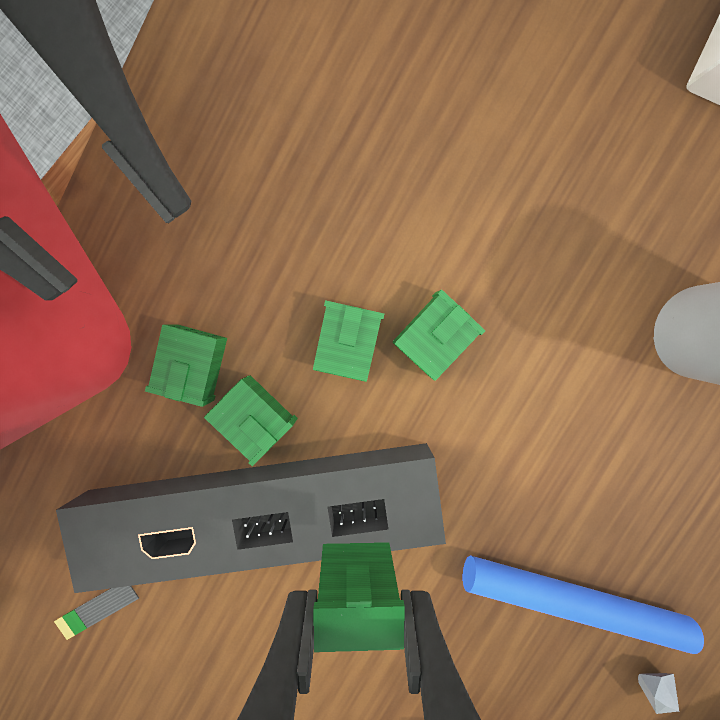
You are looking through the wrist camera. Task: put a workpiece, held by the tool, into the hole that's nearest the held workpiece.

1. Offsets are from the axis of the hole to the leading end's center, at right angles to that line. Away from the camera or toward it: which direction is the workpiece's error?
Away from the camera.

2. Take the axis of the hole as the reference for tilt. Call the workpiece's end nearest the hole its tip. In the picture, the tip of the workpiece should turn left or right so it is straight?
right

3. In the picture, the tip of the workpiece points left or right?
left

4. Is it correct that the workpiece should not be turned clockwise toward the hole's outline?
Yes

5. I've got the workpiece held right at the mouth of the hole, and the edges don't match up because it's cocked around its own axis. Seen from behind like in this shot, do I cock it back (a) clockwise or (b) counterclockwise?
b

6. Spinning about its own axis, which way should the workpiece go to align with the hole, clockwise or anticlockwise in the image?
It should go anticlockwise.

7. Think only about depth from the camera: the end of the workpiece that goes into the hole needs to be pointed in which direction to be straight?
Away from the camera
